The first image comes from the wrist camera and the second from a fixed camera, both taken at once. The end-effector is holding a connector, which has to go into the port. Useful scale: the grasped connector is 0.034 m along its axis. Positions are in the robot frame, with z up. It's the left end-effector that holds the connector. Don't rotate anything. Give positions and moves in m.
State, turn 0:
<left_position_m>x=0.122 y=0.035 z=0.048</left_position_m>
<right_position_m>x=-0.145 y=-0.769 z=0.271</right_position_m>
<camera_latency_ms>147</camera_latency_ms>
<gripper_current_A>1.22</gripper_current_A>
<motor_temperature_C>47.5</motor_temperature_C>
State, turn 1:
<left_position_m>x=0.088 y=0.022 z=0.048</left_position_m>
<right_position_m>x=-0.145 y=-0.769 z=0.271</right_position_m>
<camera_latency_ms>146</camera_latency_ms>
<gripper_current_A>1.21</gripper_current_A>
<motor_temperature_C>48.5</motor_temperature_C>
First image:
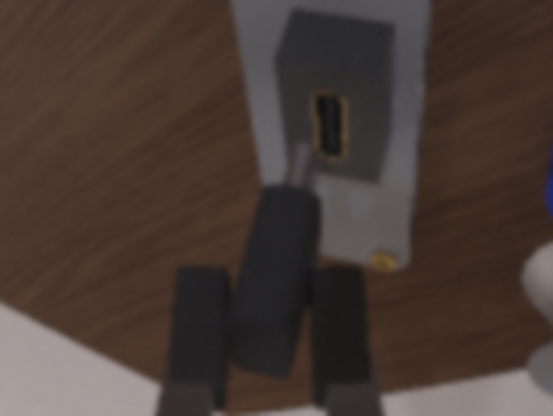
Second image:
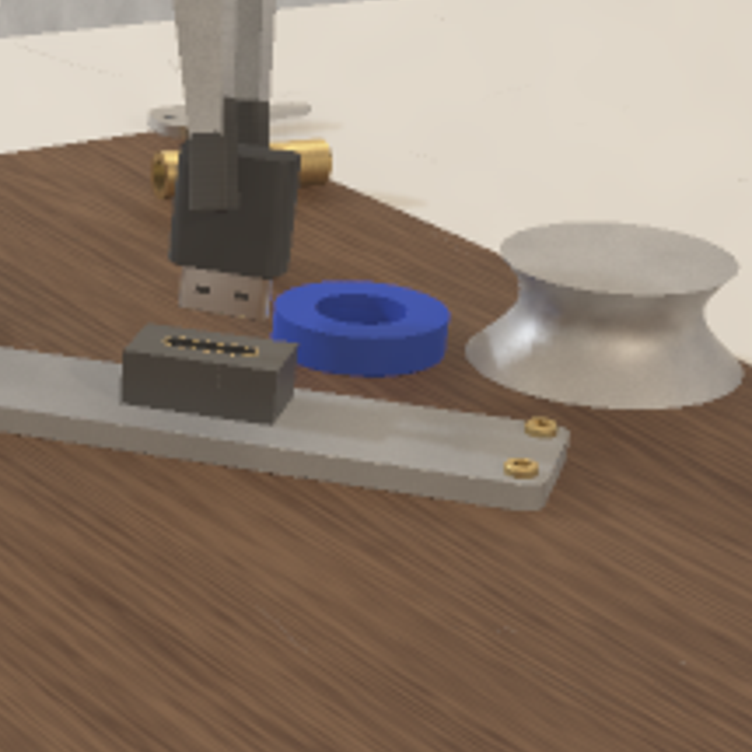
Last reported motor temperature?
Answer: 48.5 C
